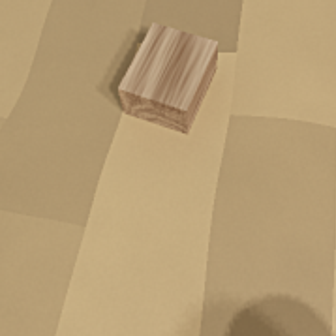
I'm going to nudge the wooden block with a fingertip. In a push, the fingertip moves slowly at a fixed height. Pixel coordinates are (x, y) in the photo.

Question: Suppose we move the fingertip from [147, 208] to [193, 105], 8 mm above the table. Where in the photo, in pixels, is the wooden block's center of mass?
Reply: [170, 77]

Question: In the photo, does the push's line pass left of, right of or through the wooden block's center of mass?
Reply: Right of it

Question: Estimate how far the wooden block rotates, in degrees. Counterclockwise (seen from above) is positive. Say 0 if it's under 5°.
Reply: 28
